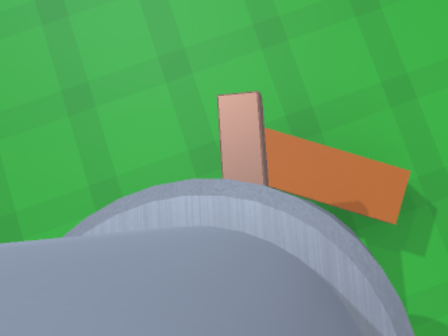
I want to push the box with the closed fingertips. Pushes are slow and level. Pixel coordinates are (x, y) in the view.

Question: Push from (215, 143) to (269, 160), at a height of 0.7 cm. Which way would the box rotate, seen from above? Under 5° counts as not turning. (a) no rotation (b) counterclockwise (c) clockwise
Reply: a
